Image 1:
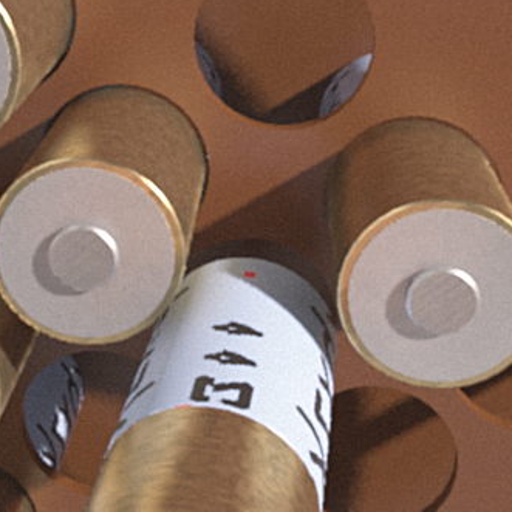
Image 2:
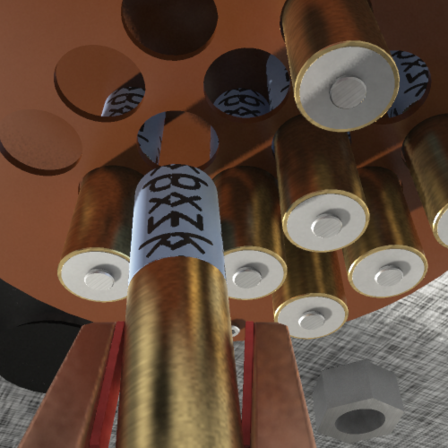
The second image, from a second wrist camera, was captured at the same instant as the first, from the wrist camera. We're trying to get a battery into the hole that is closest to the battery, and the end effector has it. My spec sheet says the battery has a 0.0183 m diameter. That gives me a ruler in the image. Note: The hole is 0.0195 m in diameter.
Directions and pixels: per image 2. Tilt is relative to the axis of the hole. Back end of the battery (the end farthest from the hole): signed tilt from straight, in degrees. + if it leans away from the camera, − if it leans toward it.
-4.4°

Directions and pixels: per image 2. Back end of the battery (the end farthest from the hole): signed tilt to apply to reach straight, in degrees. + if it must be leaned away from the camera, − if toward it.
4.4°

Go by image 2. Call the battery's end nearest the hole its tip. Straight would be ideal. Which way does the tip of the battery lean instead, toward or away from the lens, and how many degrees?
Away from the lens, 4.4°

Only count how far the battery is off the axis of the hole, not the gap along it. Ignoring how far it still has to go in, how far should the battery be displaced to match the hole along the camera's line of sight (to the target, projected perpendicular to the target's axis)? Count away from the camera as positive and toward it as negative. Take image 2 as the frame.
-3.9 mm

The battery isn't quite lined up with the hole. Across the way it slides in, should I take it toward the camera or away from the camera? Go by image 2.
toward

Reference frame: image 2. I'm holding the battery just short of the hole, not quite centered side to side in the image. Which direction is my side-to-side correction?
Leftward.

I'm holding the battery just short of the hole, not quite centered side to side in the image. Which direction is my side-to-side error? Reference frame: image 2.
Rightward.

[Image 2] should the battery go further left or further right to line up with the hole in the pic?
further left

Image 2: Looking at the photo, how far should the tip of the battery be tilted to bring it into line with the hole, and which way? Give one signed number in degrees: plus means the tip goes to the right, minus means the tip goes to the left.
3.8°
